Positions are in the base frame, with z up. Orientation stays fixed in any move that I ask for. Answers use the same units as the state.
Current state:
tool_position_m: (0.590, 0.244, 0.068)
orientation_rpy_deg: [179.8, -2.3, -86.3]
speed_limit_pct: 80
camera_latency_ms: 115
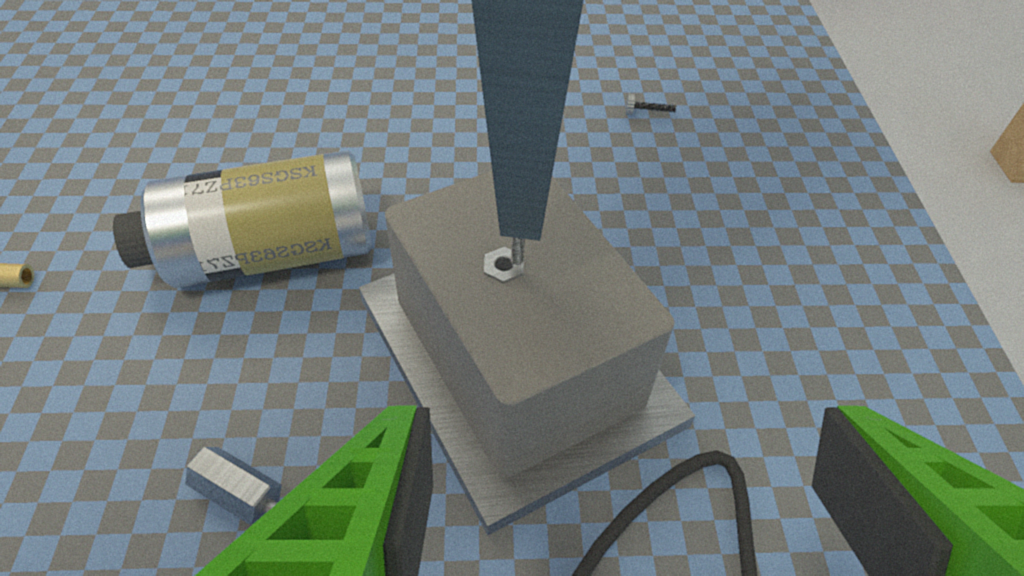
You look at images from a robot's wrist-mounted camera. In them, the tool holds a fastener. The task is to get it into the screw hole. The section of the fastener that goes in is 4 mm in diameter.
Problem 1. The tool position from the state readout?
(0.590, 0.244, 0.068)
